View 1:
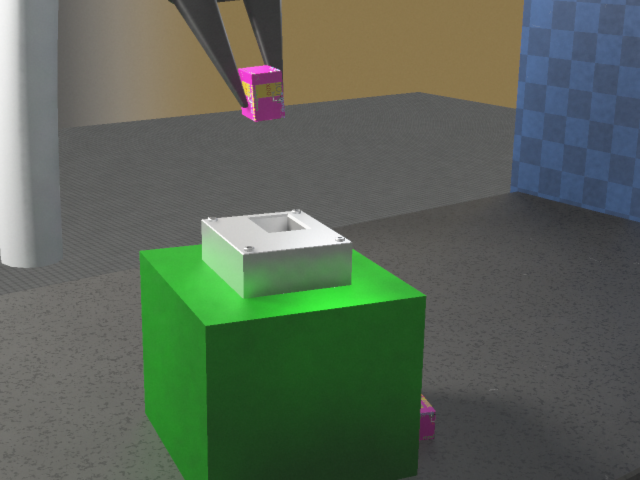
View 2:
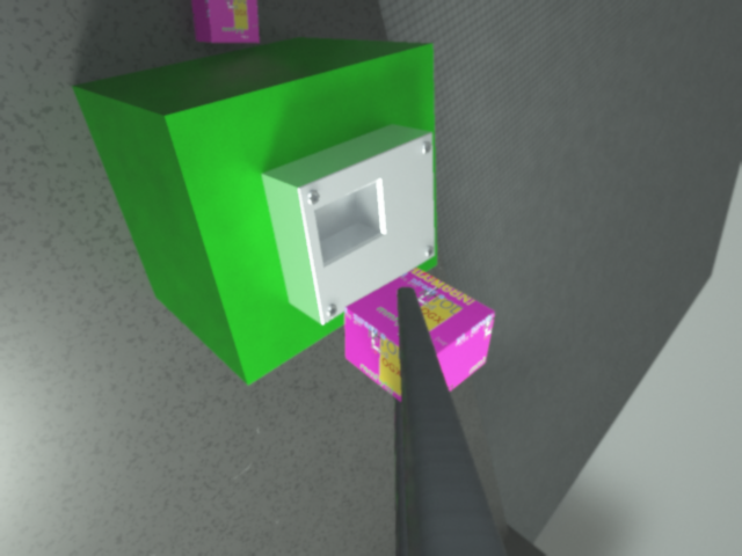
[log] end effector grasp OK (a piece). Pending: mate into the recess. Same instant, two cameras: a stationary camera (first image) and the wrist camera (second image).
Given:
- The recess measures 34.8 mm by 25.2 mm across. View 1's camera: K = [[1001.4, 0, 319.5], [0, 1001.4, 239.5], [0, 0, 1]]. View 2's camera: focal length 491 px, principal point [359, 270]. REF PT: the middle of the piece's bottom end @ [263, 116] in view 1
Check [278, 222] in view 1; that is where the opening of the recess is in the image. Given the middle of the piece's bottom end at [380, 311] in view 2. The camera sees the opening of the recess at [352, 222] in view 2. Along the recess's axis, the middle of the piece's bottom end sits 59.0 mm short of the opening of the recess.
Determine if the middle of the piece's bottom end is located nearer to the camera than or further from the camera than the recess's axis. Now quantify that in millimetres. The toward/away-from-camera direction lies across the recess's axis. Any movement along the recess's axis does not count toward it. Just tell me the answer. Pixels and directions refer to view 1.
39.3 mm further
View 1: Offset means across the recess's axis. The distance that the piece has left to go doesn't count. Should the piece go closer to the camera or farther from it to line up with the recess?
Closer
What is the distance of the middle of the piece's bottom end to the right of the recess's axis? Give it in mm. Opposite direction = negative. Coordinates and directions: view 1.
-9.8
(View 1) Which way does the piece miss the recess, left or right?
left
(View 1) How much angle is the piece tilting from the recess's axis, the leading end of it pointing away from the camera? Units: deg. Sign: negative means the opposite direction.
2
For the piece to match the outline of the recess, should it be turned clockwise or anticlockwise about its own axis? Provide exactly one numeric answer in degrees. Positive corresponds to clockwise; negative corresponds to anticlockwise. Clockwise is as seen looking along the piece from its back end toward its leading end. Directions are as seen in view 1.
-3
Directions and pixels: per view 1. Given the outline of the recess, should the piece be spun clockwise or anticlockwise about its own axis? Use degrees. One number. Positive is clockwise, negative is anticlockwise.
-3
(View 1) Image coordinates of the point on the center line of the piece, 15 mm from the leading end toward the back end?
[261, 92]
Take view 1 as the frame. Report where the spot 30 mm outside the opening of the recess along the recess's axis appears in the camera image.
[279, 175]
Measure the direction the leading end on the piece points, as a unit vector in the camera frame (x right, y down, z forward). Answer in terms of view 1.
[0.07, 0.95, 0.31]
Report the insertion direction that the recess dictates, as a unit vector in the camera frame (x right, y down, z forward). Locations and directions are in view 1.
[-0.02, 0.96, 0.28]
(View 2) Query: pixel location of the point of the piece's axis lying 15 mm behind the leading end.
[417, 335]
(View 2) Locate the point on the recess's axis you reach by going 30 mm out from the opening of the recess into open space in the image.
[403, 243]
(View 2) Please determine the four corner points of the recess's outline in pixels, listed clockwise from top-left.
[316, 210], [379, 182], [383, 232], [325, 264]
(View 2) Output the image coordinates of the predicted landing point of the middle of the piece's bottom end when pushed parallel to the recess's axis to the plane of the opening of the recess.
[273, 250]
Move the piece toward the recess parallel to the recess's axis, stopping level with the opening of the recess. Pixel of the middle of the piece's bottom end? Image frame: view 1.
[263, 206]
